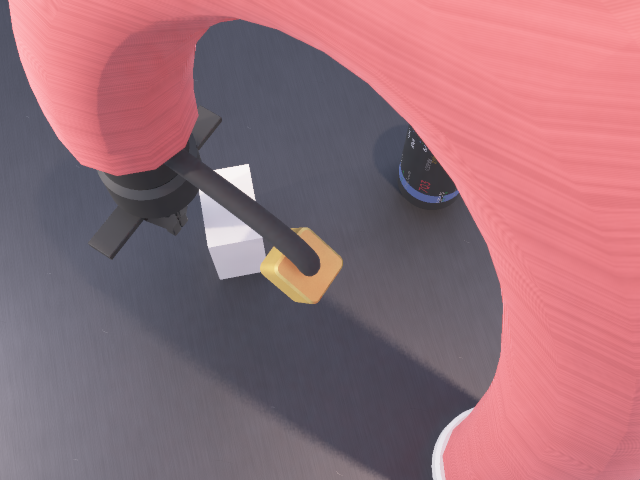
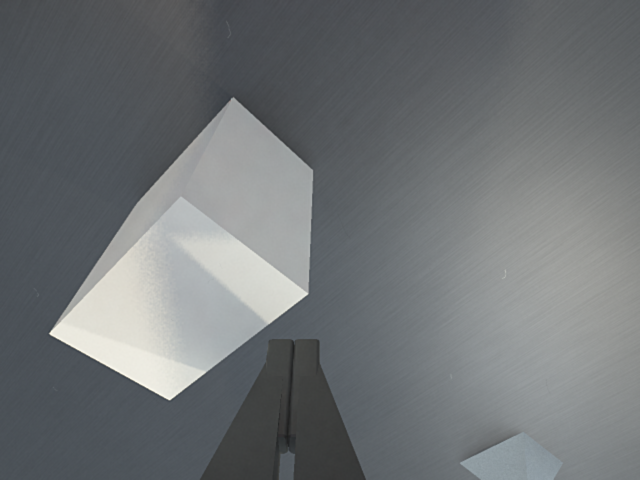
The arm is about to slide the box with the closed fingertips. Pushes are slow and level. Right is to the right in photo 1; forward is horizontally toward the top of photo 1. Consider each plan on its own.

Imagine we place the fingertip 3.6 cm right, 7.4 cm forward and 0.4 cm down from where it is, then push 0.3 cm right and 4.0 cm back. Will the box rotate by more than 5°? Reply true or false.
false

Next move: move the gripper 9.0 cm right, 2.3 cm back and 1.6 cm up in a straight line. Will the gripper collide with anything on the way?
Yes.

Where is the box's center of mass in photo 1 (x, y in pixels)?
(233, 224)

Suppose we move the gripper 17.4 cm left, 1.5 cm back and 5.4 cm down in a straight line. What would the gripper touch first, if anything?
Nothing

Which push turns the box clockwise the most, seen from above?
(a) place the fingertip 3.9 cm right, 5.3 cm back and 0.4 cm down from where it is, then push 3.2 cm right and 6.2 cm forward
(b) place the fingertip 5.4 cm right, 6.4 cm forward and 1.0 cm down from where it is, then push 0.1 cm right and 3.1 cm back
(b)

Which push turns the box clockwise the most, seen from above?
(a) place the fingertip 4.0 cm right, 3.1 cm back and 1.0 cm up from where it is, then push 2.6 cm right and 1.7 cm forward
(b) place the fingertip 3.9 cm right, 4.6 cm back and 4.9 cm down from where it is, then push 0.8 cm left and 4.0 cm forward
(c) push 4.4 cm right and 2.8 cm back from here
(b)
